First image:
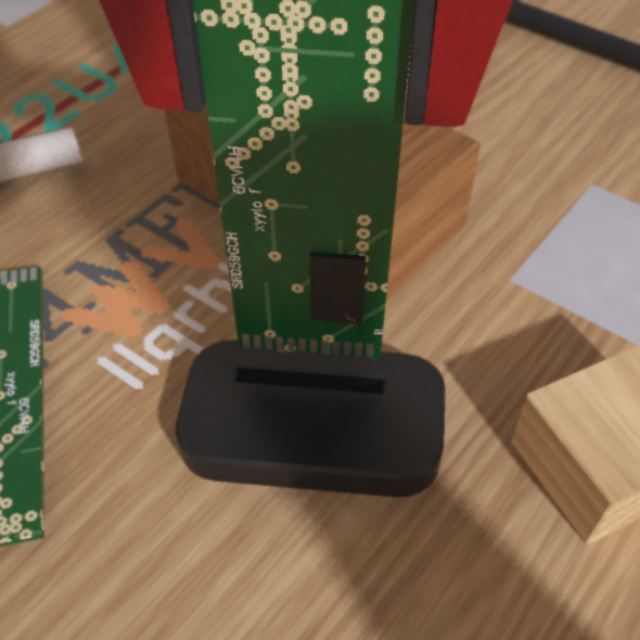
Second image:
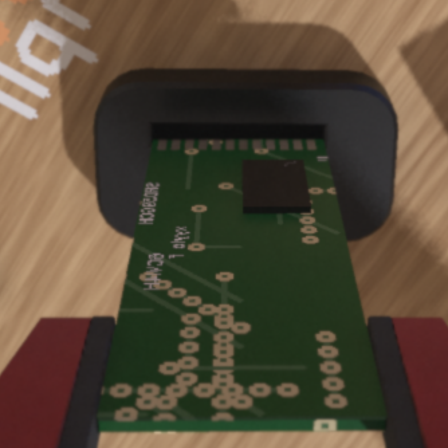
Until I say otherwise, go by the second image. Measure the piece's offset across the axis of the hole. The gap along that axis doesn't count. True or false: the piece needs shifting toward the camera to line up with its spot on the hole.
False
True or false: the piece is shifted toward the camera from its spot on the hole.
True
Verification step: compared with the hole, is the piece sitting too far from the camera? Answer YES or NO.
NO
